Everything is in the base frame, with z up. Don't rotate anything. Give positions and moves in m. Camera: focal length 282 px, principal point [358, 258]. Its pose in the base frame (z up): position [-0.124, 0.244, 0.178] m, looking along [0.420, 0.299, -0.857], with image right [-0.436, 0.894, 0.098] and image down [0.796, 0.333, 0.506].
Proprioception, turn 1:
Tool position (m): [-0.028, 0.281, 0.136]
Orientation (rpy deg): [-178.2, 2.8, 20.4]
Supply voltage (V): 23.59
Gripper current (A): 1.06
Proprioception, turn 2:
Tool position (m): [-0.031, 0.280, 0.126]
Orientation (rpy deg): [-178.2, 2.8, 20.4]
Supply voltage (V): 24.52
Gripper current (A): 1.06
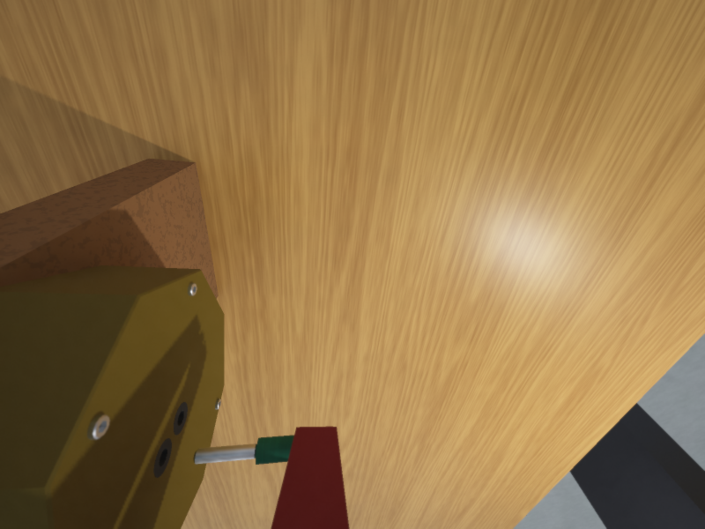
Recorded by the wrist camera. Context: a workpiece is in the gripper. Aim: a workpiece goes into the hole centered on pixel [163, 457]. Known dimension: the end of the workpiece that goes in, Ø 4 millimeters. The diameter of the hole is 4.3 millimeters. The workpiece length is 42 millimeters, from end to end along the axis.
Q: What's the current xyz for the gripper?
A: [-0.031, 0.280, 0.126]
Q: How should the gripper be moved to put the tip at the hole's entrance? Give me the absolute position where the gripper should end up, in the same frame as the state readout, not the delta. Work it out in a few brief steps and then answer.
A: Now at [-0.031, 0.280, 0.126]
Move by [-0.002, -0.008, 0.002]
x: -0.031 - 0.002 = -0.033
y: 0.280 - 0.008 = 0.272
z: 0.126 + 0.002 = 0.128
=> [-0.033, 0.272, 0.128]
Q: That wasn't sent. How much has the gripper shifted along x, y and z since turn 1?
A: [-0.003, -0.001, -0.010]
